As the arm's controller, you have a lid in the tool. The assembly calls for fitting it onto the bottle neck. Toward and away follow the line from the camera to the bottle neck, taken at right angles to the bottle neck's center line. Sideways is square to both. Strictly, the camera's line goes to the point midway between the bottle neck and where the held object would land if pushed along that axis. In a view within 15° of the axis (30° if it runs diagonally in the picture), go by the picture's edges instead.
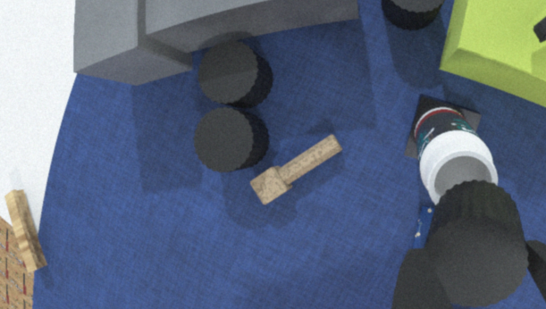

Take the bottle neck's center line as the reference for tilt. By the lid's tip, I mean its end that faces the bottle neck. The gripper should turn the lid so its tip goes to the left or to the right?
So the tip goes to the left.

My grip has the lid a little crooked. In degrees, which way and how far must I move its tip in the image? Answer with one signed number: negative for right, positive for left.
9°

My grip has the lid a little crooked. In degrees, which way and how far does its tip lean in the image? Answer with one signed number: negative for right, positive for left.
-9°

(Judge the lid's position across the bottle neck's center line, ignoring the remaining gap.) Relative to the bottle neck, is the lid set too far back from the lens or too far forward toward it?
Too far back from the lens, 13 mm.

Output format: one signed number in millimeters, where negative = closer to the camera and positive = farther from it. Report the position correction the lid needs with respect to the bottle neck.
-13

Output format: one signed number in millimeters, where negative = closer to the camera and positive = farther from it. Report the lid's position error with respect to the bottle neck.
13

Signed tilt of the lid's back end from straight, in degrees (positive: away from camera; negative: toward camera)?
-7°

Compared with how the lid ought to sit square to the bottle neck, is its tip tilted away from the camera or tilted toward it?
Away from the camera
